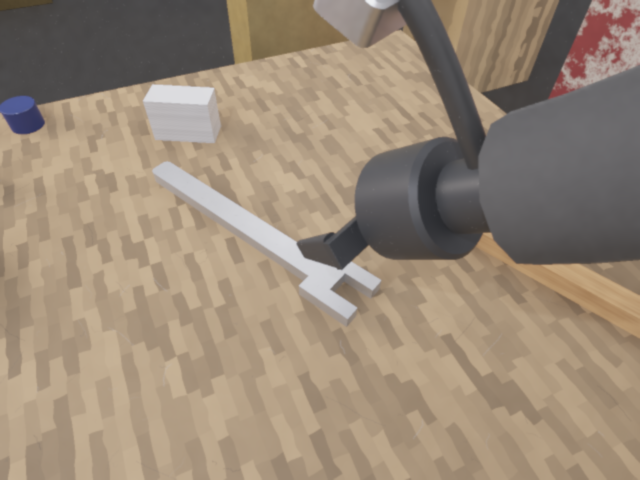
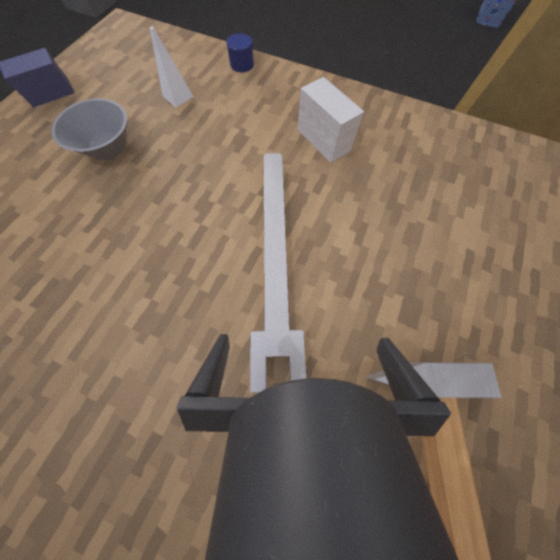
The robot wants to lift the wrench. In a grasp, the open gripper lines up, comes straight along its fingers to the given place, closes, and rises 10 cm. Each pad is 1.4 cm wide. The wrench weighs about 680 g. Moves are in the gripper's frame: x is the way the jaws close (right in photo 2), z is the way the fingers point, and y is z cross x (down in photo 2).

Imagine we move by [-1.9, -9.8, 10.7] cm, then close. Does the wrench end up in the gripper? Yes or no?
No

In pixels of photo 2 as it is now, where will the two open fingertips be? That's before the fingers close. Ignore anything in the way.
[220, 156] and [337, 158]

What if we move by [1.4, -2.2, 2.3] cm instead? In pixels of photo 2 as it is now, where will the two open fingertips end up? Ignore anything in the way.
[253, 292] and [394, 295]

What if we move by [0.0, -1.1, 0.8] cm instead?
[230, 319] and [377, 323]

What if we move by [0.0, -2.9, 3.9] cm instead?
[236, 271] and [368, 274]
